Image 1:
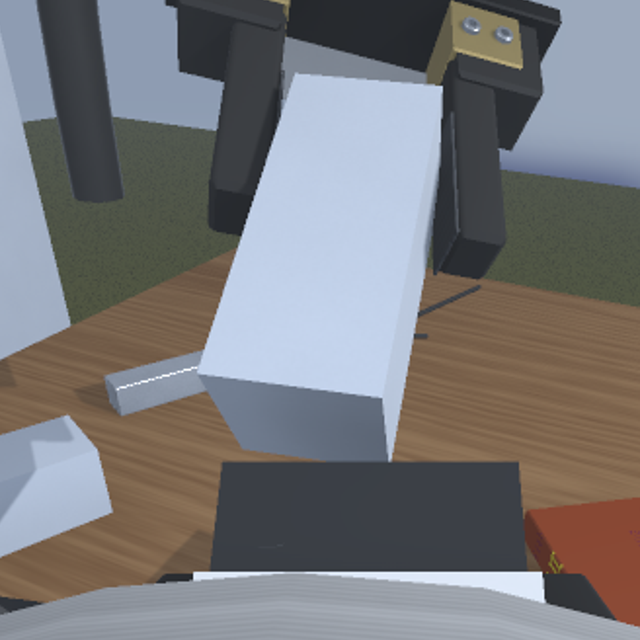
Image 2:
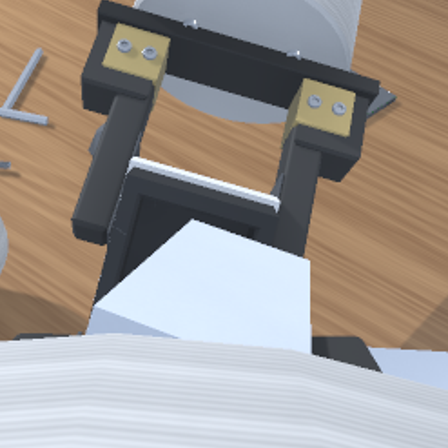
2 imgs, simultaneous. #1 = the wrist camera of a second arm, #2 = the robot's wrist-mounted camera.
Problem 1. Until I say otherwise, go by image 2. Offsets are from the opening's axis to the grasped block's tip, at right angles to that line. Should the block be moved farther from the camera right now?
No

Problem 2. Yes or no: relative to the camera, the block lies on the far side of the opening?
Yes

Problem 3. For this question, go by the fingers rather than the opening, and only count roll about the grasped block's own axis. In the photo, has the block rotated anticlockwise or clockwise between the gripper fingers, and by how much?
It has rotated 18° clockwise between the fingers.

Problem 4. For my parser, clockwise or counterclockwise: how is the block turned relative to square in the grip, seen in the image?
clockwise

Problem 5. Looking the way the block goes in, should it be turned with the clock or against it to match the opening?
Against it

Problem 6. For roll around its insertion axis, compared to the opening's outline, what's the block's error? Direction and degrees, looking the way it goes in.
Clockwise 2°

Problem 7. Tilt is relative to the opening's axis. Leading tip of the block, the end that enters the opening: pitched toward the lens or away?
Away

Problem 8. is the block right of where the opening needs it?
yes

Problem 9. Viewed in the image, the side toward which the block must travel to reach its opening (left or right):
Left
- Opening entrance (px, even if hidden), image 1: [374, 507]
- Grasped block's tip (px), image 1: [303, 426]
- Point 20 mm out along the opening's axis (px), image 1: [376, 398]
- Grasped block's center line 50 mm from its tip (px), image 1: [357, 203]
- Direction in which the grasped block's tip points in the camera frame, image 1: [-0.16, 0.90, -0.40]
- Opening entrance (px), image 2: [182, 269]
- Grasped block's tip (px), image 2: [231, 295]
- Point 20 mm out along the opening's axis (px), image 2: [178, 295]
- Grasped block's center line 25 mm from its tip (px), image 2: [215, 332]
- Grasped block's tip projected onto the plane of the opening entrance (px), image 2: [229, 278]
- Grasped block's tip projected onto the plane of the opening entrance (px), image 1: [298, 505]
